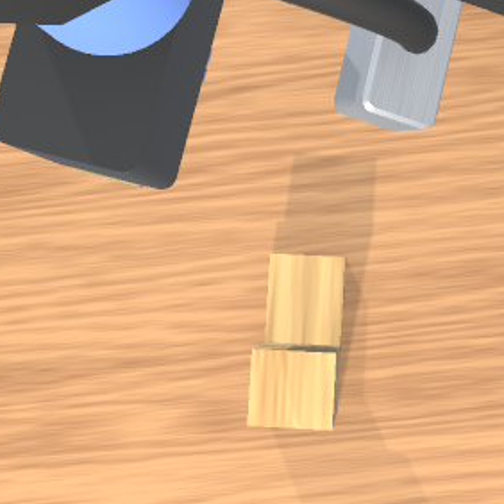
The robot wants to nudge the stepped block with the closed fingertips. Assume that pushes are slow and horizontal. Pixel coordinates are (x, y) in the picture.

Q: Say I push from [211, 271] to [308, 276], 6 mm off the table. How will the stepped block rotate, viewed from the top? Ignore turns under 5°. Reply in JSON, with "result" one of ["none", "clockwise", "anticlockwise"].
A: {"result": "clockwise"}
